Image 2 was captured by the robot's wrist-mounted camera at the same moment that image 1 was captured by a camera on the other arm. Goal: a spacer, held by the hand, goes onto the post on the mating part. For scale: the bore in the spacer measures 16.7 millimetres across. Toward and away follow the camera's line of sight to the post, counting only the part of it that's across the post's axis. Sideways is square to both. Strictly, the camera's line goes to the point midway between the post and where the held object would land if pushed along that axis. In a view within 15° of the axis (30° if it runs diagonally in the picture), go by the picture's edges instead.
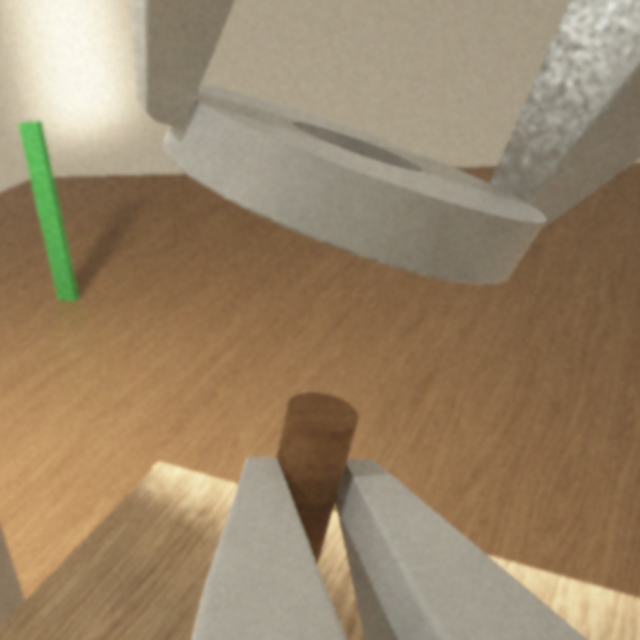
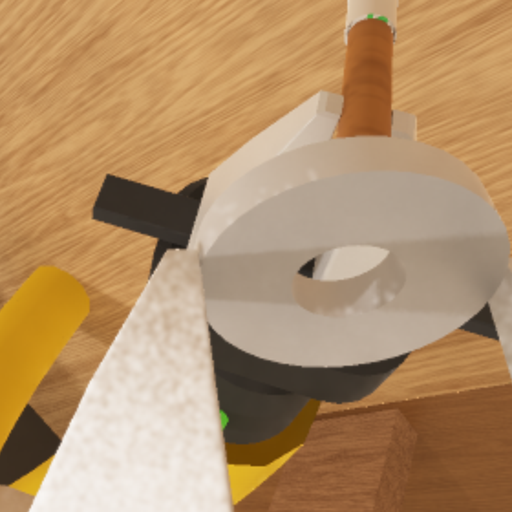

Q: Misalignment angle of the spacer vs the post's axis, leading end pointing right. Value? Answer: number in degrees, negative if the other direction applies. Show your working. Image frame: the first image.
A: Leading end at (329, 202)
10 mm back along its center line: (367, 123)
If it were straight, that would be at (346, 120)
The difference has a component of 20.9 px right
At about 8.8 px/mm, that's 20.9 / 8.8 = 2.4 mm
Its back end leans asin(2.4 / 10) = 14° that way, so its leading end points left
Answer: -14
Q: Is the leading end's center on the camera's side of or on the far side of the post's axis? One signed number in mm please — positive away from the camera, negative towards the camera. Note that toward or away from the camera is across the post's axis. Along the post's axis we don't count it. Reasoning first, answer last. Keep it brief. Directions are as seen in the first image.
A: The first image: leading end at (329, 202), post at (322, 411)
The second image: leading end at (338, 246), post at (362, 155)
Let g be the gap along the axis, d the offset away from the first image's camera, and s the offset to the right in the first image
s ≈ -5.1 mm
In the first image it looks 26.0 mm out along the axis: 0.85 g + 0.53 d + 0.02 s = 26.0
In the second image it looks 14.3 mm out along the axis: 0.62 g - 0.62 d + 0.48 s = 14.3
Solving: g = 29.3 mm, d = 2.3 mm
Answer: +2.3
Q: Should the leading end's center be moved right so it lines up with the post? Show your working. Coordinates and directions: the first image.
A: Leading end at (329, 202), post at (322, 411)
Gap along the axis ≈ 29.5 mm
Pushed straight on, it lands at (288, 396)
Its miss has a component of 36.1 px left
Scale that way ≈ 7.1 px/mm
Offset = 36.1 / 7.1 = 5.1 mm
Answer: Yes
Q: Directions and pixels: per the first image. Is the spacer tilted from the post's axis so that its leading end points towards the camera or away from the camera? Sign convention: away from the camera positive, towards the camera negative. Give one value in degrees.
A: -7
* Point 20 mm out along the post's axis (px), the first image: (353, 284)
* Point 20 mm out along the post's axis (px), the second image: (357, 228)
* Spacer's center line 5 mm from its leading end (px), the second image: (344, 271)
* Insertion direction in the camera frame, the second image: [0.28, -0.65, 0.71]
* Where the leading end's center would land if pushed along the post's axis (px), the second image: (348, 134)
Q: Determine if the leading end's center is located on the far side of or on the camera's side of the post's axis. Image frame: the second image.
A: Camera's side
